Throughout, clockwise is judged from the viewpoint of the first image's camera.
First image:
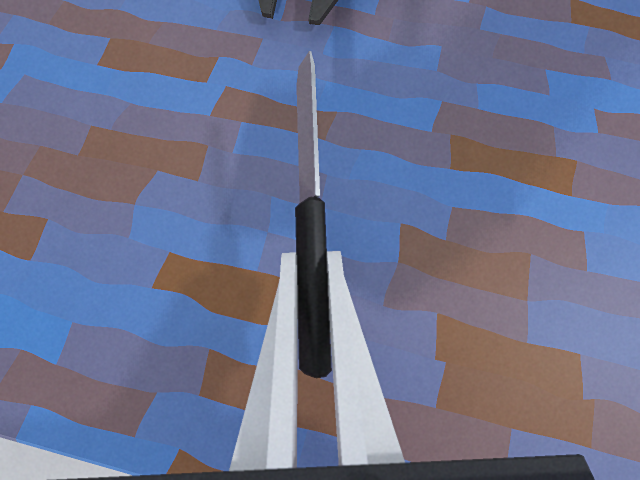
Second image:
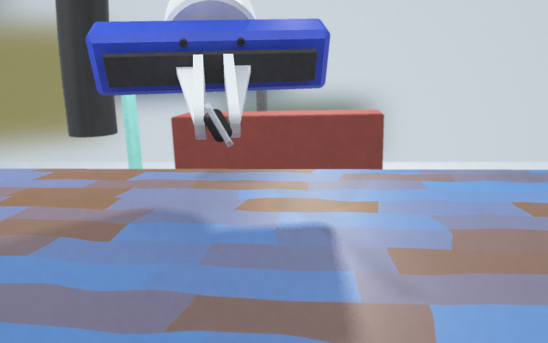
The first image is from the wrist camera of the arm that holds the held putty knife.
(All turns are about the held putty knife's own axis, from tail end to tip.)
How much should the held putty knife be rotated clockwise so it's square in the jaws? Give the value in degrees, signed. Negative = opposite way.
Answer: -28
